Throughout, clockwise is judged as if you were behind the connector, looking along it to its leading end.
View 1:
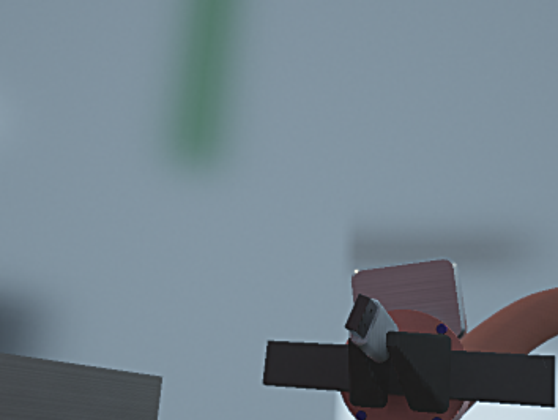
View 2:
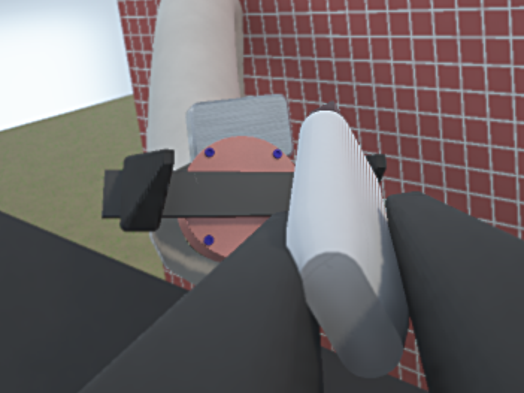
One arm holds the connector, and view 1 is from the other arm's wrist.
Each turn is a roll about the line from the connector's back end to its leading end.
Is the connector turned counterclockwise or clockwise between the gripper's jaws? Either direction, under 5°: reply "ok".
Counterclockwise

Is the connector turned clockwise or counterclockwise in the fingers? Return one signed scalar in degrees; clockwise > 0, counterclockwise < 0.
-19

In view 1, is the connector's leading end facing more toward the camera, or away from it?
Toward
